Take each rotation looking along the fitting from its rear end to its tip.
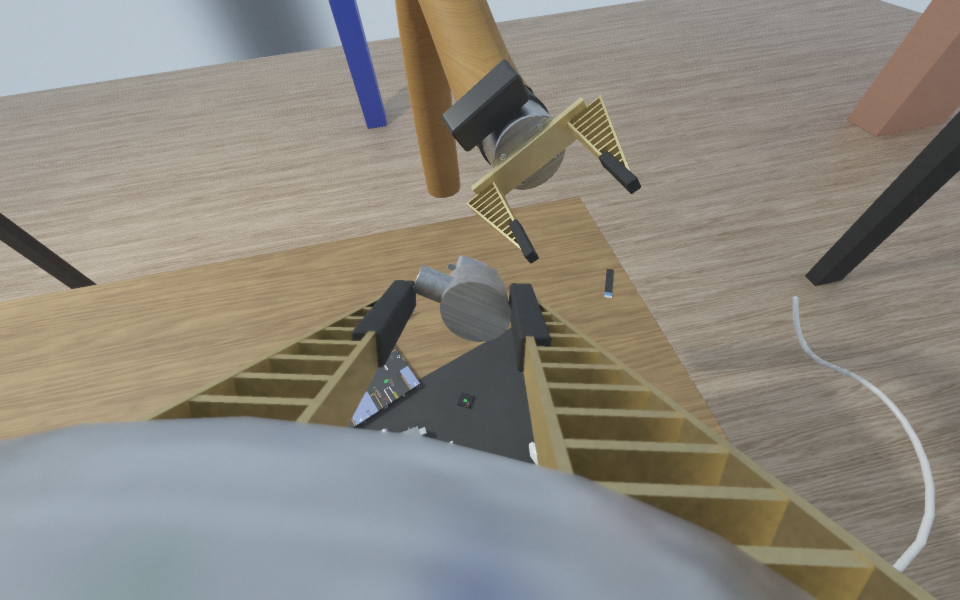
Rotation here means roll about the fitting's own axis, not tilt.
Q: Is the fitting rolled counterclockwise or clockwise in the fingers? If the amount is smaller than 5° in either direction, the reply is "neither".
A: Clockwise
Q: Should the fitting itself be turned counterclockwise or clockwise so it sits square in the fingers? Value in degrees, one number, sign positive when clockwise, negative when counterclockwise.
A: -22
